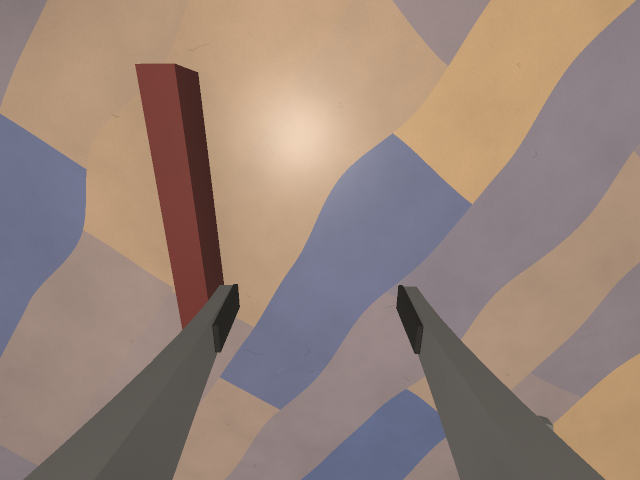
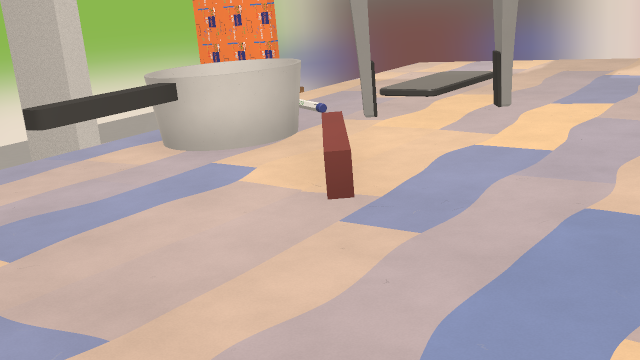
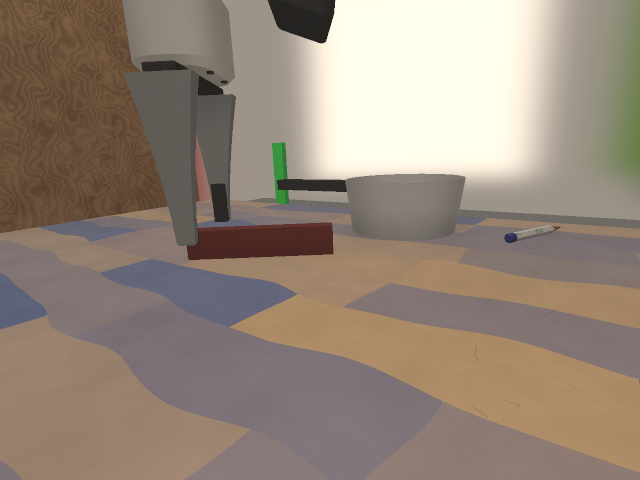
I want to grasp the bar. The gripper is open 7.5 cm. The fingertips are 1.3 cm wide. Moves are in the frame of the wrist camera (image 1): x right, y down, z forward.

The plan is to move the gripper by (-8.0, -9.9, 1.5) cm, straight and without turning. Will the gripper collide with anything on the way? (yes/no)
yes

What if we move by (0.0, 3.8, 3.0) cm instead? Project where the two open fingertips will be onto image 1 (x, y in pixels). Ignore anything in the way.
(252, 354) and (384, 355)

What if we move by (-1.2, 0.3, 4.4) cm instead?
(236, 288) and (360, 289)

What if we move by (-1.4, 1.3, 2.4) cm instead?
(223, 311) and (360, 312)

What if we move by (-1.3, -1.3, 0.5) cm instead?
(214, 266) and (367, 267)

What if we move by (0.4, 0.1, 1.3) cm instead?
(254, 293) and (399, 294)

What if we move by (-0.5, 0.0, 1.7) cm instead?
(236, 290) and (379, 291)

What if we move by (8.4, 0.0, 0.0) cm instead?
(415, 295) and (572, 296)

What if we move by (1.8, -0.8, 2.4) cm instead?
(283, 273) and (420, 274)
